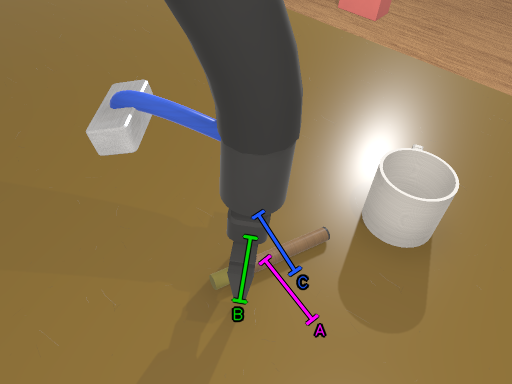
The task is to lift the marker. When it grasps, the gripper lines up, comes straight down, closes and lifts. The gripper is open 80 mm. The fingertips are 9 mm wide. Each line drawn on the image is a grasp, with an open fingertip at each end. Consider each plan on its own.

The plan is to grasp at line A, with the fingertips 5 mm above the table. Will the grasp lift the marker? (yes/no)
no

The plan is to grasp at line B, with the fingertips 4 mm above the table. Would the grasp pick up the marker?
Yes
